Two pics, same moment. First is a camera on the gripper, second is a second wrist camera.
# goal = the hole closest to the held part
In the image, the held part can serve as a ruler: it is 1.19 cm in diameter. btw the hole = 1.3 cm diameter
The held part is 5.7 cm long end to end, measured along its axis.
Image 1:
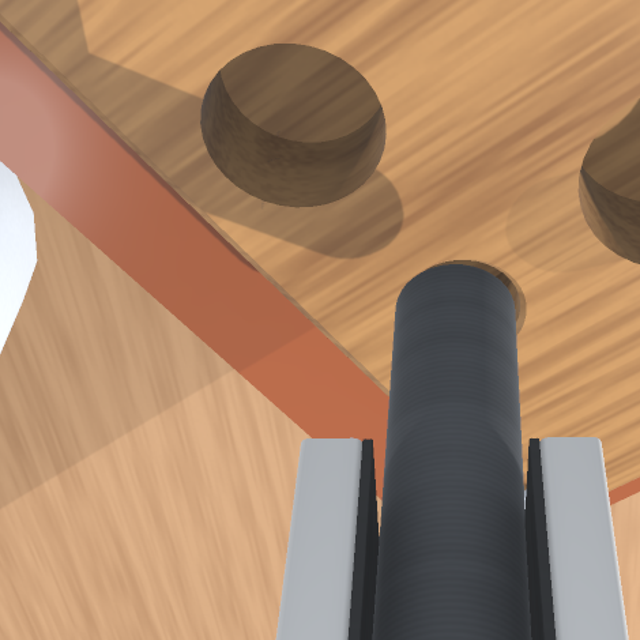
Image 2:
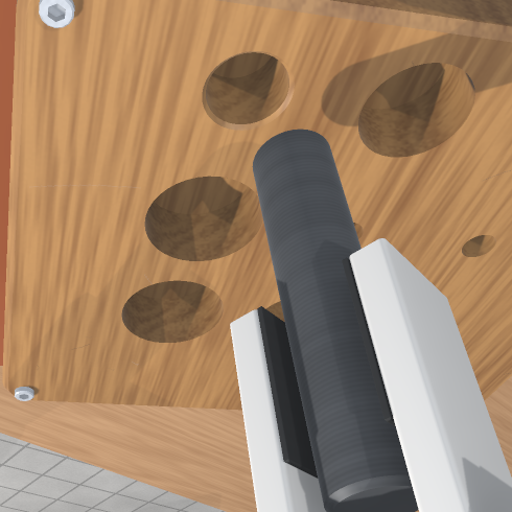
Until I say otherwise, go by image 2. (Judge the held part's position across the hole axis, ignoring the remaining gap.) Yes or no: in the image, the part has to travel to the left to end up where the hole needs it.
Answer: Yes
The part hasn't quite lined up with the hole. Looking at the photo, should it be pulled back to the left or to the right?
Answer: It should be pulled back to the left.
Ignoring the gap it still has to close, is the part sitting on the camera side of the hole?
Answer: No
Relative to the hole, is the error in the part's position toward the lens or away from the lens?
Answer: Away from the lens
